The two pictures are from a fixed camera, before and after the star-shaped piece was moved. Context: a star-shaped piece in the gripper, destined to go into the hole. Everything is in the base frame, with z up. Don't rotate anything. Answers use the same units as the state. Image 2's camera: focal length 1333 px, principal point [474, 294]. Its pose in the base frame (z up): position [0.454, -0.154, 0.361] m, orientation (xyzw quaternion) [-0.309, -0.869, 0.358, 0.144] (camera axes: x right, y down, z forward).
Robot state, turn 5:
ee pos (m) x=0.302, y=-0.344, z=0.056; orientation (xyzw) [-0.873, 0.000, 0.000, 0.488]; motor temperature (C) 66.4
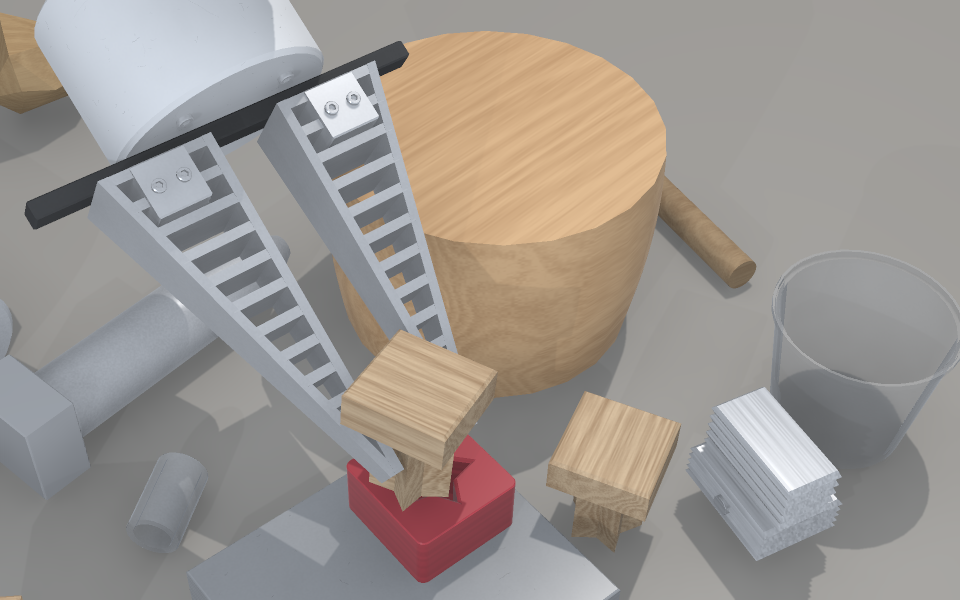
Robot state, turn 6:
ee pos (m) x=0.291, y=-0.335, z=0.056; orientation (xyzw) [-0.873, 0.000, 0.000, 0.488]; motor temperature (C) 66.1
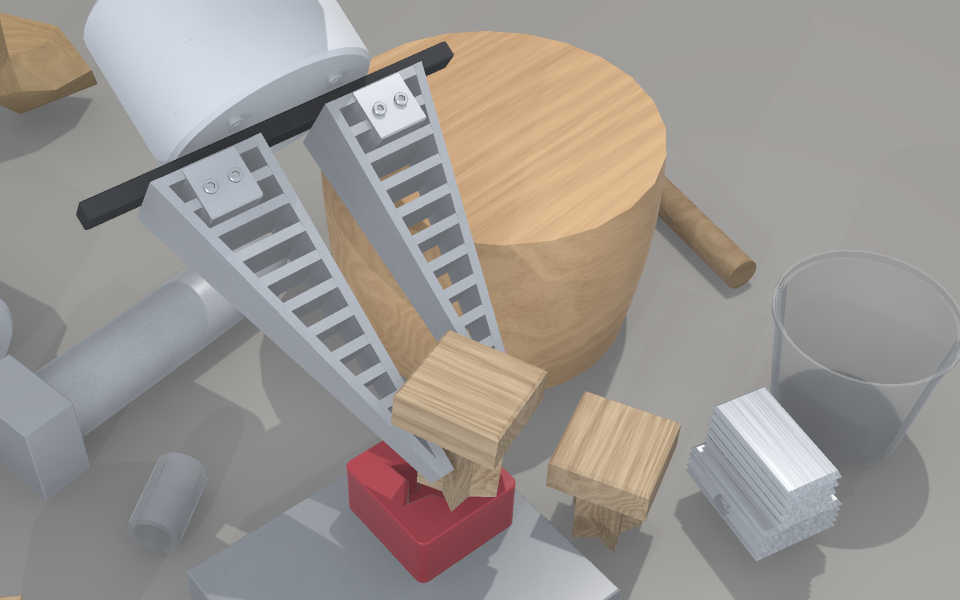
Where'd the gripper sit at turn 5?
x=0.302, y=-0.344, z=0.056

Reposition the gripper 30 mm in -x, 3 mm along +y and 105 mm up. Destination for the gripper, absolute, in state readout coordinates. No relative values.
x=0.261, y=-0.332, z=0.161
